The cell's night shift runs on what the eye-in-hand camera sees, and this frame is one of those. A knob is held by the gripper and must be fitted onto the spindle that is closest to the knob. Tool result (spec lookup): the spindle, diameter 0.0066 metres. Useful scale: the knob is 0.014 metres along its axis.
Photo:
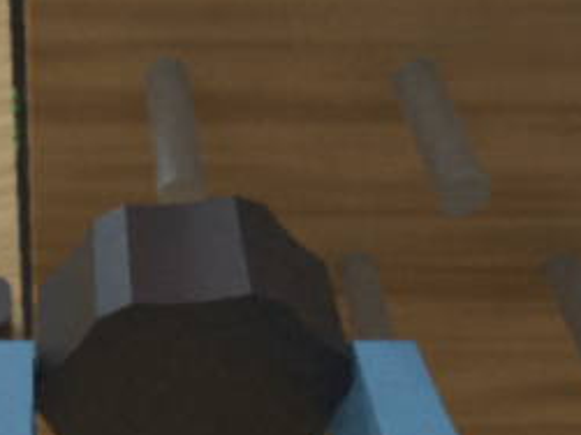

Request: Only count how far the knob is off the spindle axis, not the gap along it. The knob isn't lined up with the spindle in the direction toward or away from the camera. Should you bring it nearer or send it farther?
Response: Farther
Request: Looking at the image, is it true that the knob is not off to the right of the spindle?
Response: Yes
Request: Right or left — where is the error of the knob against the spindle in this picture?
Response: Left
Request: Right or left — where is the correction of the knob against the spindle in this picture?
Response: Right
